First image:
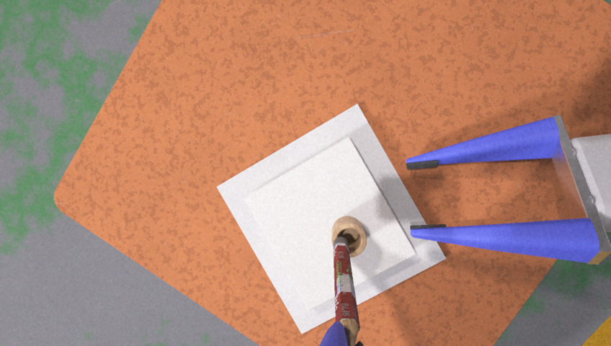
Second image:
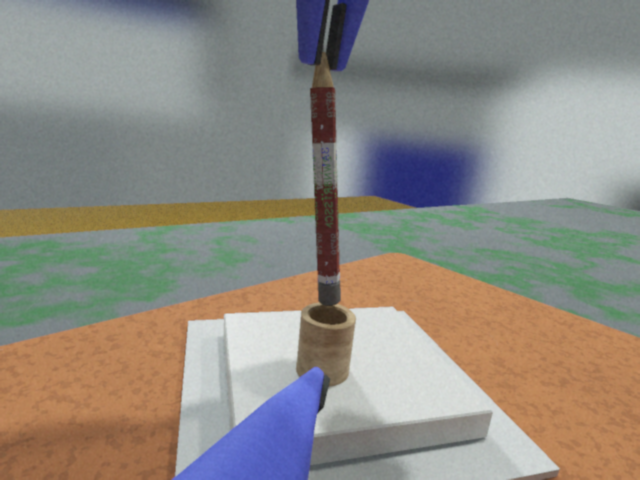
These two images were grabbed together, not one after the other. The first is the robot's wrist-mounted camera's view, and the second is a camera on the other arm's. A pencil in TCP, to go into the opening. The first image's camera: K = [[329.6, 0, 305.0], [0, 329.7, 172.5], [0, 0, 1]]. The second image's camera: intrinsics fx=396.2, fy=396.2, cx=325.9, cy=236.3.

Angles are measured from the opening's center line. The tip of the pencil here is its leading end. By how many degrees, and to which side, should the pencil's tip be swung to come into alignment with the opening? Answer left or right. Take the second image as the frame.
7 degrees, left
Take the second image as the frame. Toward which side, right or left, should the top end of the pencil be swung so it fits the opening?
right
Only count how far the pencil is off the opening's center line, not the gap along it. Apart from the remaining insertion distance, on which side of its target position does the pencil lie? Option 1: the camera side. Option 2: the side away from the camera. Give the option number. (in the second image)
2
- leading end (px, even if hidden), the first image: (340, 243)
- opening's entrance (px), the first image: (349, 240)
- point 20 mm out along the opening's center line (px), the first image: (350, 248)
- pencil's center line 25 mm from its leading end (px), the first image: (341, 259)
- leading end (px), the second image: (329, 302)
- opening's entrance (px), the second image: (328, 314)
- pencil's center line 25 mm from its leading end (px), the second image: (327, 249)
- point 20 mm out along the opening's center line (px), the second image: (333, 272)
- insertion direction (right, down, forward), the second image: [-0.10, 0.96, 0.27]
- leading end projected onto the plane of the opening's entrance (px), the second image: (328, 308)
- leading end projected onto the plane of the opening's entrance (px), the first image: (340, 242)
